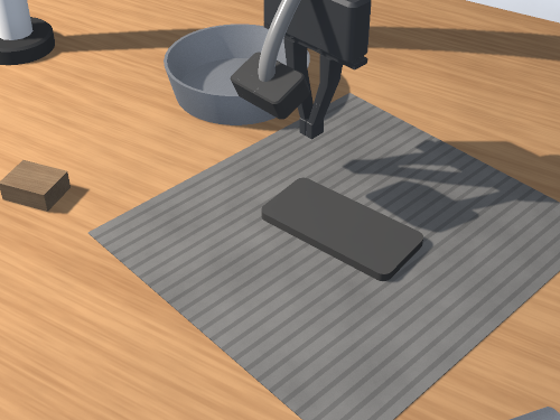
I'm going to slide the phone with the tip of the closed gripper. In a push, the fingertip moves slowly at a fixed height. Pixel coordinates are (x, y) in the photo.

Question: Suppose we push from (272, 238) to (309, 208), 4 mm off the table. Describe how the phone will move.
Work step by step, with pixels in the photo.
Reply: In the photo, it goes mostly right.
The center of mass is at (340, 226).
The push's line passes above the center of mass.
Pushing right, above the center of mass, turns it clockwise.
Answer: It slides, and turns clockwise by about 25° (seen from above).
